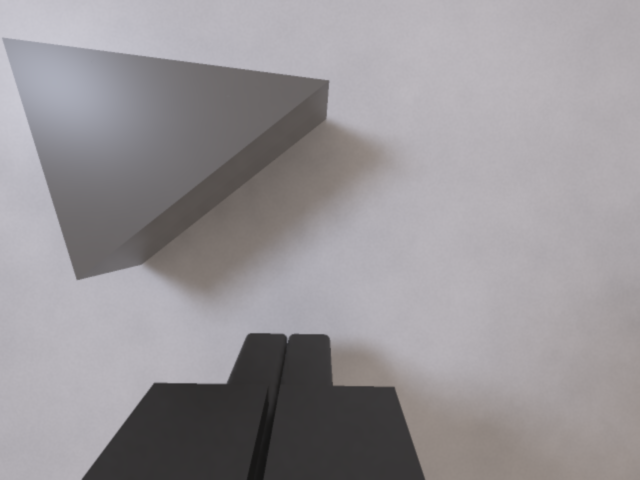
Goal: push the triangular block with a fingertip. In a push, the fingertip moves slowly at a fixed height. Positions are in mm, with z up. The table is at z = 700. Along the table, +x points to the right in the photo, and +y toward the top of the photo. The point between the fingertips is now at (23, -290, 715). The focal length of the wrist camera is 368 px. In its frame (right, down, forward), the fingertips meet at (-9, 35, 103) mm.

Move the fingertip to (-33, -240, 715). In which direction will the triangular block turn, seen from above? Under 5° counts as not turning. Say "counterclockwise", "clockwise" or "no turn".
clockwise

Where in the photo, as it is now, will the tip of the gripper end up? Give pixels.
(80, 188)
